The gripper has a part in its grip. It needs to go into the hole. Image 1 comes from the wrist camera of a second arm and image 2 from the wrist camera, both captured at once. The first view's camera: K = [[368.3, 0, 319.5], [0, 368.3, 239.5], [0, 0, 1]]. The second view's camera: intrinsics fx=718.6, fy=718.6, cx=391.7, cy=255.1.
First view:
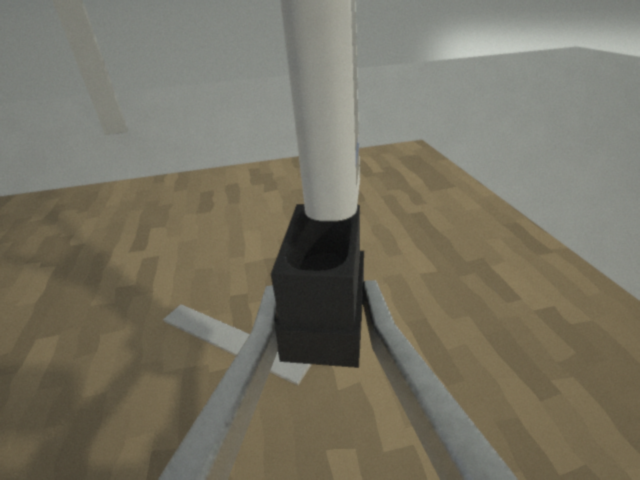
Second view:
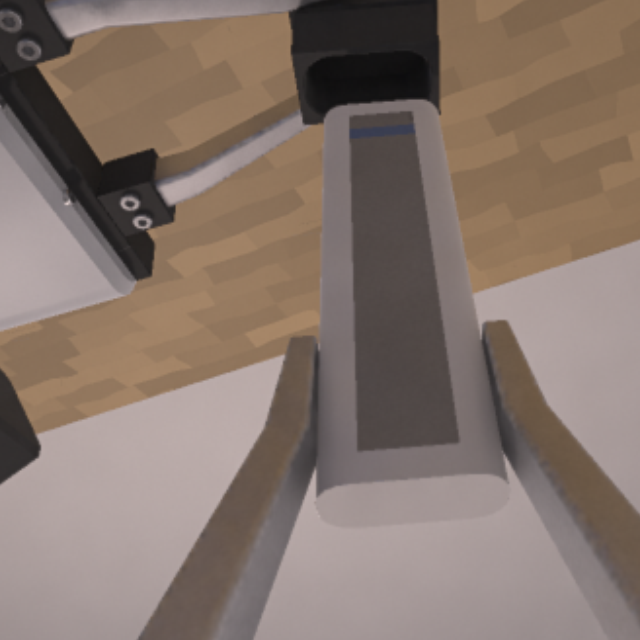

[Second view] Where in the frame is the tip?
[381, 125]
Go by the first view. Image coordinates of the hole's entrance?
[320, 234]
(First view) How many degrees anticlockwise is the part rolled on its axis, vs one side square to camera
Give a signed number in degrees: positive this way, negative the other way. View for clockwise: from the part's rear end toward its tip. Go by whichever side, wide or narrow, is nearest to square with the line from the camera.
-7.7
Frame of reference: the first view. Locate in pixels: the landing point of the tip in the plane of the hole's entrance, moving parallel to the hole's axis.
[335, 229]
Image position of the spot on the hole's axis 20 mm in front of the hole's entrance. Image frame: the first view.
[316, 171]
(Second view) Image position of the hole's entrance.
[368, 85]
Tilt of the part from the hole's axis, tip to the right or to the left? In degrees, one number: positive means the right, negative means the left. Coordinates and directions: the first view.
+1.2
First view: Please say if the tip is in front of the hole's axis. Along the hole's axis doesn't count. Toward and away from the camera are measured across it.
No
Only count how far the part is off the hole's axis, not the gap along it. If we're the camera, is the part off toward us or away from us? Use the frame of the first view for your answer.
away from us
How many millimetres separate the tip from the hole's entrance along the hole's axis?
12 mm
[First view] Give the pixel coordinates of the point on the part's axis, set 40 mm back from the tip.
[323, 30]
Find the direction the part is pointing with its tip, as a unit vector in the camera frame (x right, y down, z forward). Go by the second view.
[-0.06, -0.69, 0.73]
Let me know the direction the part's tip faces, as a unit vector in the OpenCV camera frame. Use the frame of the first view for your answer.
[0.08, 0.82, 0.56]
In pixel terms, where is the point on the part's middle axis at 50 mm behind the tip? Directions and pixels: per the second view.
[393, 267]
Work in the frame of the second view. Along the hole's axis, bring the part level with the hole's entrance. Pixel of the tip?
[379, 99]
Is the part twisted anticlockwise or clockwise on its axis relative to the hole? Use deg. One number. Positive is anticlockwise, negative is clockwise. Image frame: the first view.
0.0
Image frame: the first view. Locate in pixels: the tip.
[334, 194]
